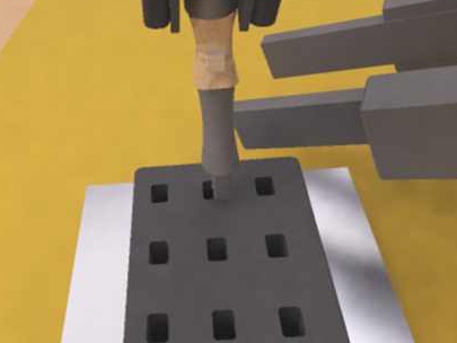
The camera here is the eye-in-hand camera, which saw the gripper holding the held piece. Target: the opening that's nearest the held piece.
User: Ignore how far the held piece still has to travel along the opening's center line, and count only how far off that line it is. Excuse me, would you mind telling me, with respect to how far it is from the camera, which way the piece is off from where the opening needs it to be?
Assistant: Too near the camera
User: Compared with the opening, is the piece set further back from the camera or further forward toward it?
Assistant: Further forward
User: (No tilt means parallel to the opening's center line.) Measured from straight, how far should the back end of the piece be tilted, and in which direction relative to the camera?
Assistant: 5°, toward the camera
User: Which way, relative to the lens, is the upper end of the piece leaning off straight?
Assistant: Away from the lens
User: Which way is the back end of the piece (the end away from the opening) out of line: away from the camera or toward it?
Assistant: Away from the camera
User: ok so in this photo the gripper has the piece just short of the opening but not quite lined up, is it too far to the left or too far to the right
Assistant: too far to the right
